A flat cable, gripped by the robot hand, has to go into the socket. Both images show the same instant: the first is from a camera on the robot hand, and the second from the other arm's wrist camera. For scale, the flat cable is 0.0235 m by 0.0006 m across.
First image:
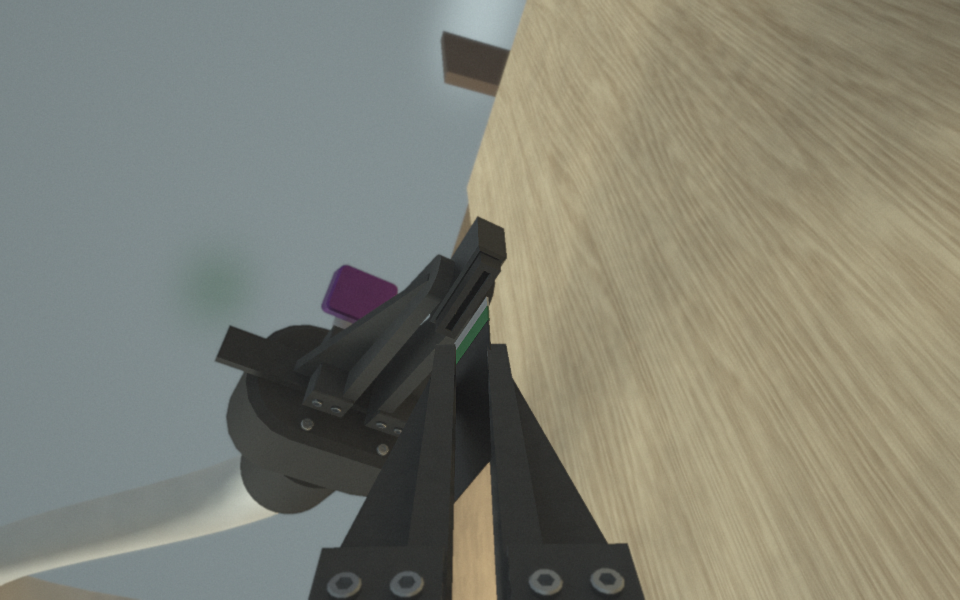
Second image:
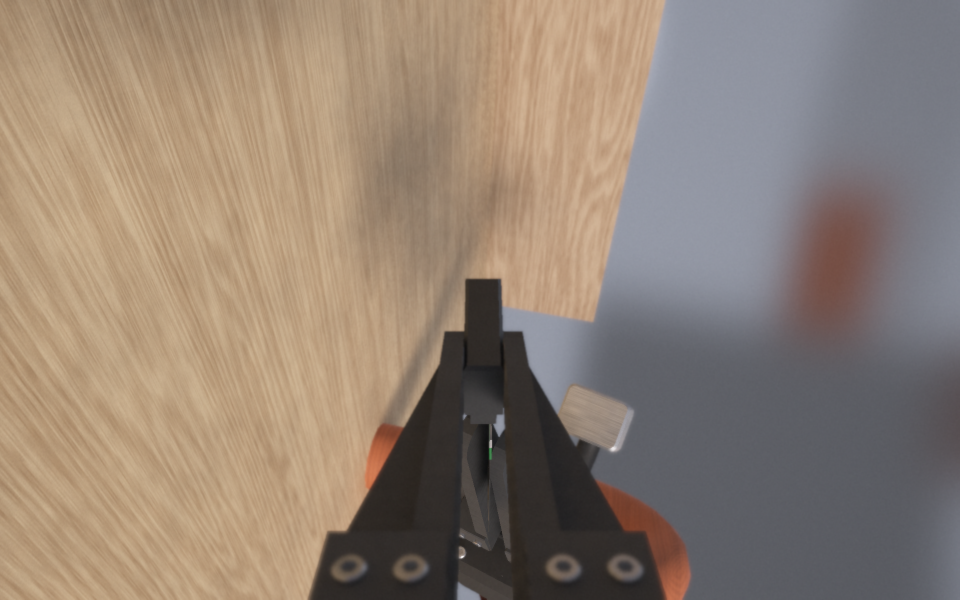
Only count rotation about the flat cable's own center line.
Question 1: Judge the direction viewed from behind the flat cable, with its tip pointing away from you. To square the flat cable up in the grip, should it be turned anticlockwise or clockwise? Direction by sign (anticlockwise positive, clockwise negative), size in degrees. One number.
+29
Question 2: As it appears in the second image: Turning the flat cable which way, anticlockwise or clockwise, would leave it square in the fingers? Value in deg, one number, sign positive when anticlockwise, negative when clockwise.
-29
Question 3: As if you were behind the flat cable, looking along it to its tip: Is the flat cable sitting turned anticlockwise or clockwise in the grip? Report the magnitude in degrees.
Clockwise, 29 degrees
